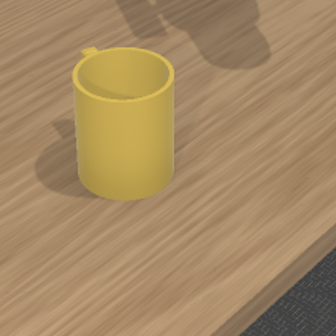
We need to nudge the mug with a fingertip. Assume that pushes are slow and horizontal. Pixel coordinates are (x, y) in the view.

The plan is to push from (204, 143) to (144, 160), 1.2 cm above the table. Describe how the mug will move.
It slides, and turns clockwise by about 15° (seen from above).
